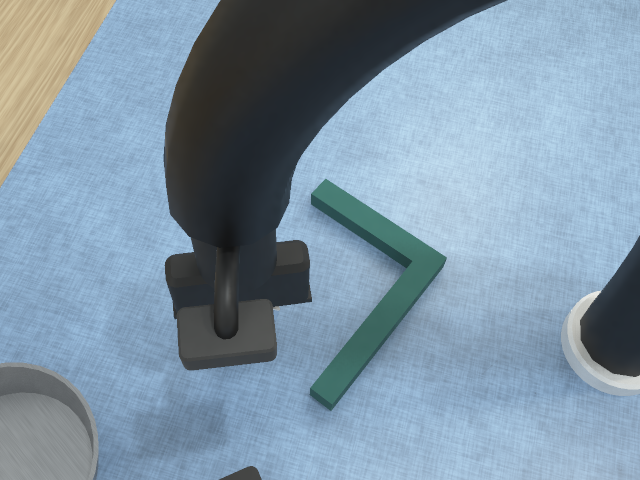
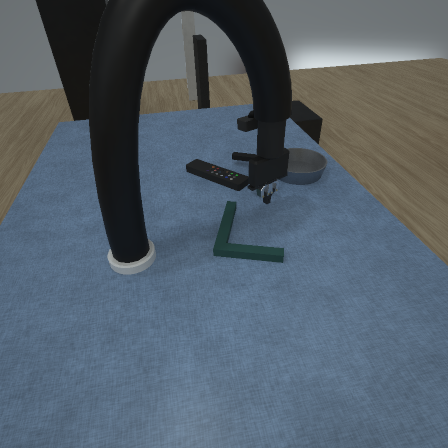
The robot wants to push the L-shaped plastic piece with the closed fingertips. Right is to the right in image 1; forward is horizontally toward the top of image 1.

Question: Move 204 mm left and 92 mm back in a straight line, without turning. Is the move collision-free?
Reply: No
